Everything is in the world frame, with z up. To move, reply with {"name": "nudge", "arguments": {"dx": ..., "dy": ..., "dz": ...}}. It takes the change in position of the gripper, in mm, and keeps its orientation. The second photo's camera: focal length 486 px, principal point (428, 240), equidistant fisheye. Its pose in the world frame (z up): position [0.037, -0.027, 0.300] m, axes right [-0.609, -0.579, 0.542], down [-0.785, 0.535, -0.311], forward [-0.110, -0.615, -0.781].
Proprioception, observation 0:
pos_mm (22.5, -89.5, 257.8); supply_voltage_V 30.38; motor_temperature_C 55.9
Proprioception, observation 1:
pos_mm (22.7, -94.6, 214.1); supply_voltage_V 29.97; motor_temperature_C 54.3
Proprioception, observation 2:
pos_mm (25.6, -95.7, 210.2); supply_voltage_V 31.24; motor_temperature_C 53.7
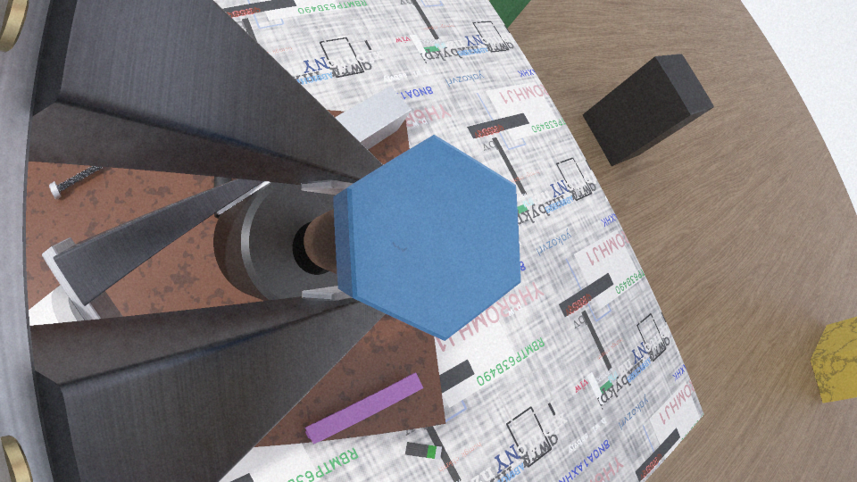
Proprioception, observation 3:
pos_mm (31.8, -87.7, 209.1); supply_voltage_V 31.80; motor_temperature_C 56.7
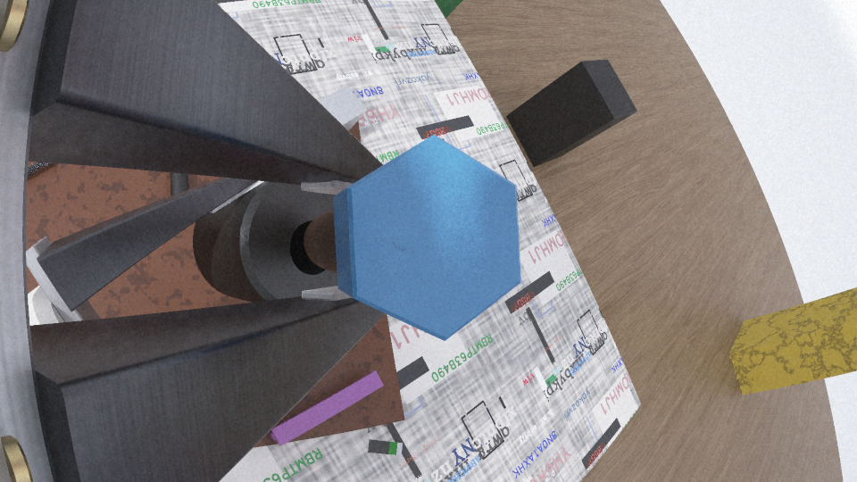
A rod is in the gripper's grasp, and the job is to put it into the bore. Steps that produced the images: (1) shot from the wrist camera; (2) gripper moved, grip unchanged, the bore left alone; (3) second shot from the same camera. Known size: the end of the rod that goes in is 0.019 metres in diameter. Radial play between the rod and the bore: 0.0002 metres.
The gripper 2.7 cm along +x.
{"name": "nudge", "arguments": {"dx": 27.0, "dy": 0.0, "dz": 0.0}}

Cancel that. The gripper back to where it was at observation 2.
{"name": "nudge", "arguments": {"dx": -6.2, "dy": -8.0, "dz": 1.1}}
